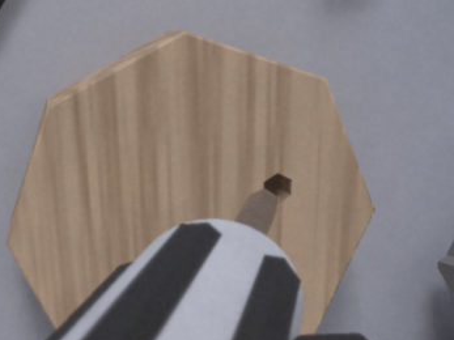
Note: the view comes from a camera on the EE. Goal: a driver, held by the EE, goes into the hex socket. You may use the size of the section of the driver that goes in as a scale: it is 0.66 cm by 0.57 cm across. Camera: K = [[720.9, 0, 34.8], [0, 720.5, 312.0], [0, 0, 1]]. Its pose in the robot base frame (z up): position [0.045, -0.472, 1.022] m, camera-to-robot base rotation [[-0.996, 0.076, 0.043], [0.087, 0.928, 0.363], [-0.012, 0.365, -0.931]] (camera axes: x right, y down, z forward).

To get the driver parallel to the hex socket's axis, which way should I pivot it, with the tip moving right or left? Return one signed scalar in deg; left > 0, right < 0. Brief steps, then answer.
Tip at (263,203)
50 mm back along its center line: (227,272)
If it were straight, that would be at (358,278)
The difference has a component of 123.0 px left
At about 6.67 px/mm, that's 123.0 / 6.67 = 18.4 mm
Its back end leans asin(18.4 / 50) = 22° that way, so its tip points right
Answer: 22
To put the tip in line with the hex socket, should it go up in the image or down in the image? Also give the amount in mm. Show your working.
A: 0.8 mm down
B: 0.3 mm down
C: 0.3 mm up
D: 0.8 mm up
Tip at (263,203), hex socket at (277,188)
Gap along the axis ≈ 11.0 mm
Pushed straight in, it lands at (249,192)
Its miss has a component of 3.5 px down in the image
Scale that way ≈ 4.41 px/mm
Offset = 3.5 / 4.41 = 0.8 mm
Answer: D
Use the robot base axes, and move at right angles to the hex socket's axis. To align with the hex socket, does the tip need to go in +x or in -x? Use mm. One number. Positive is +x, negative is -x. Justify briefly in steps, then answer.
Move right ≈ 6.2 mm, along [-1.00, 0.09, 0.00]
Move down in the image ≈ -0.8 mm, along [0.09, 1.00, 0.00]
x: 6.2 × -1.0 + -0.8 × 0.09 = -6.3 mm
Answer: -6.3
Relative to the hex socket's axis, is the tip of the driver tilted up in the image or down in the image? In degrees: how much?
0°
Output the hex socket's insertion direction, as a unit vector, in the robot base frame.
[0.00, 0.00, -1.00]
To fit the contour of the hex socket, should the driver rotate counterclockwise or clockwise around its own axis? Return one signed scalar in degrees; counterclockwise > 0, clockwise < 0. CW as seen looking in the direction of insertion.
3
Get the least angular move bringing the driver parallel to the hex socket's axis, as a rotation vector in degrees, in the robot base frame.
[-1, -22, 0]
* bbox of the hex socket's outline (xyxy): [263, 173, 291, 203]
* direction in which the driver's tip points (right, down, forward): [0.38, -0.34, 0.86]
